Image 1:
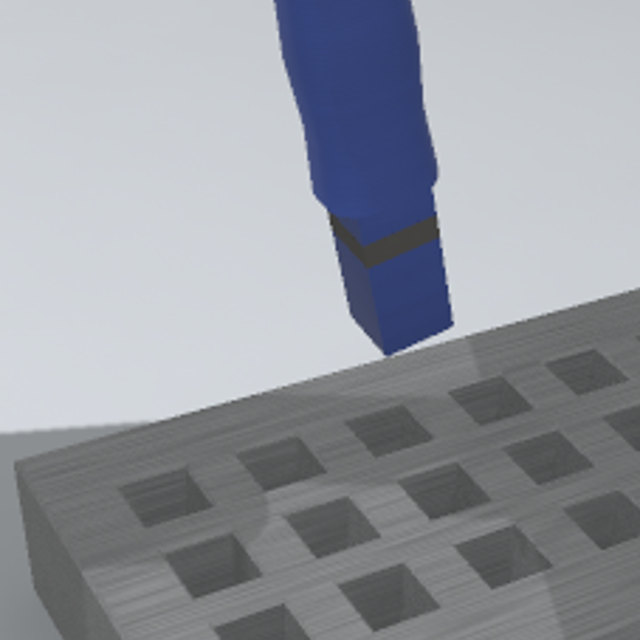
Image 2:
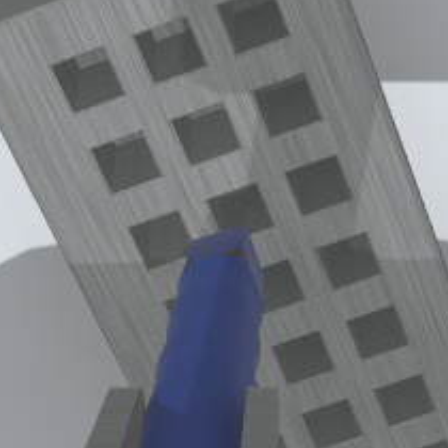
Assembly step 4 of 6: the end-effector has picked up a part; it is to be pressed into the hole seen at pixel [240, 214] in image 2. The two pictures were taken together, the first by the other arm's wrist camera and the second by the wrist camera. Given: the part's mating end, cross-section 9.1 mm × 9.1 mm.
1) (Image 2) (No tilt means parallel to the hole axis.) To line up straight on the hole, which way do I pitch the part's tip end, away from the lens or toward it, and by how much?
Toward the lens, 12°
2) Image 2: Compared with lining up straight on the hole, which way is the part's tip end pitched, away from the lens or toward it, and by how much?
Away from the lens, 12°
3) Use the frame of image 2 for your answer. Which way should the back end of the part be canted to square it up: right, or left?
It should be canted right.
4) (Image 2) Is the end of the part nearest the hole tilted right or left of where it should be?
right
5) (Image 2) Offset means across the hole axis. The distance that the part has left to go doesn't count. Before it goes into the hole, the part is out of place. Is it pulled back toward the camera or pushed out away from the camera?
Pulled back
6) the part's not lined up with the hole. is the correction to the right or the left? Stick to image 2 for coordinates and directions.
to the right
